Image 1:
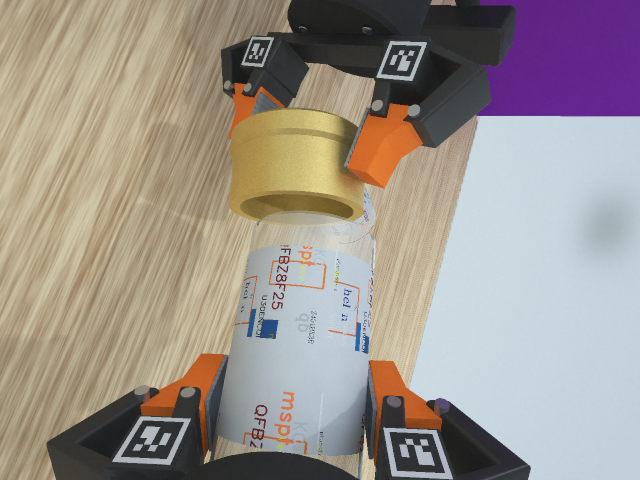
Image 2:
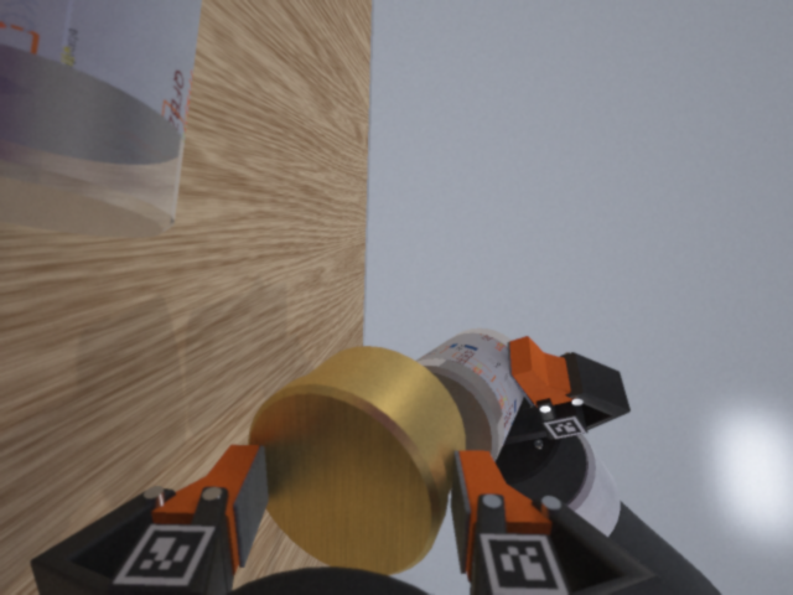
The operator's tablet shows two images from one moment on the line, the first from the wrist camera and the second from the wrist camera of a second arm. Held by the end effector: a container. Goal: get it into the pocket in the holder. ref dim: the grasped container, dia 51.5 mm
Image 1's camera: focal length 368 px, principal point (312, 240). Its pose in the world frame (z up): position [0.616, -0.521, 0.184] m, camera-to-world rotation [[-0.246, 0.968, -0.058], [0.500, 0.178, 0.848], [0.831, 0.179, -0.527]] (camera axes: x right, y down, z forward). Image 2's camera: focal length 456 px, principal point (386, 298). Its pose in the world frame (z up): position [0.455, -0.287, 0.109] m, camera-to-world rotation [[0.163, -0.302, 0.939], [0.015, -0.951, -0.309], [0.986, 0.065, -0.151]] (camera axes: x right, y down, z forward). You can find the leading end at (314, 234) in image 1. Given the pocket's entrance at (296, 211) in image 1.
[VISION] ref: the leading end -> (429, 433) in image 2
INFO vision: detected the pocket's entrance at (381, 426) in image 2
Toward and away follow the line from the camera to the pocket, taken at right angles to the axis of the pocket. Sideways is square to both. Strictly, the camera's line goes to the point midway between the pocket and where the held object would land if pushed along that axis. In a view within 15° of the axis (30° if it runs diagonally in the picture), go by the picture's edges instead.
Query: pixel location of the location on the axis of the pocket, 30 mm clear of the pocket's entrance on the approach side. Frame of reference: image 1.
(294, 276)
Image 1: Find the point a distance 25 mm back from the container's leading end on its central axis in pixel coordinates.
(307, 292)
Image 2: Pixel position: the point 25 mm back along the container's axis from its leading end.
(447, 412)
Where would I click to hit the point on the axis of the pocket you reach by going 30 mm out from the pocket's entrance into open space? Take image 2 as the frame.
(410, 388)
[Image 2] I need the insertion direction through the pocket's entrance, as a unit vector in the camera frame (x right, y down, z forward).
[-0.40, 0.28, -0.87]
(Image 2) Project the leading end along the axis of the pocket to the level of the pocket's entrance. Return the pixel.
(417, 453)
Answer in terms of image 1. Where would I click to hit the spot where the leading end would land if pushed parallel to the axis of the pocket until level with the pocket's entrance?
(315, 204)
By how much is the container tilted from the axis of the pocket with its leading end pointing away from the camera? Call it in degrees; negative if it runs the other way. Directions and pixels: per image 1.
+10
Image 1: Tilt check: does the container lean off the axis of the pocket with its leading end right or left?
Right
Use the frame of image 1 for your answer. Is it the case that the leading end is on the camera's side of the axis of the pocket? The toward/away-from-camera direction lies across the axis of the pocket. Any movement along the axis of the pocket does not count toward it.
Yes
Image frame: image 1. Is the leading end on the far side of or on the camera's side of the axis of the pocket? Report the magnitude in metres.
0.014 m to the camera's side
